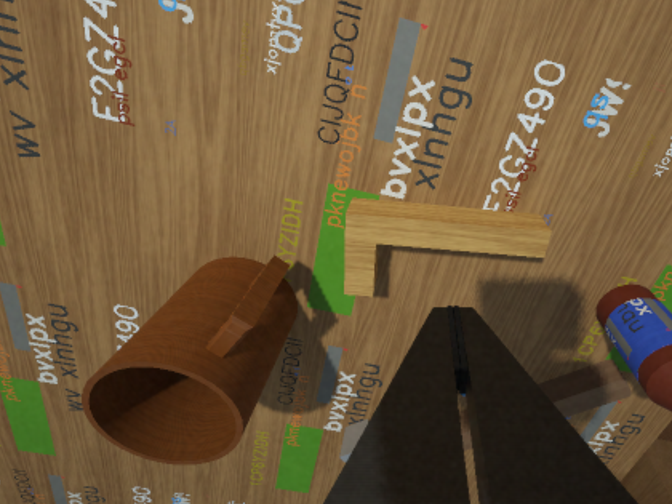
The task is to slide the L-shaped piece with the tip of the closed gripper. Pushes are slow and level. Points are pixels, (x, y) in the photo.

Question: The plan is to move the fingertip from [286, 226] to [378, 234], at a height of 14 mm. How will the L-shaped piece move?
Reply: It slides along with almost no turn.
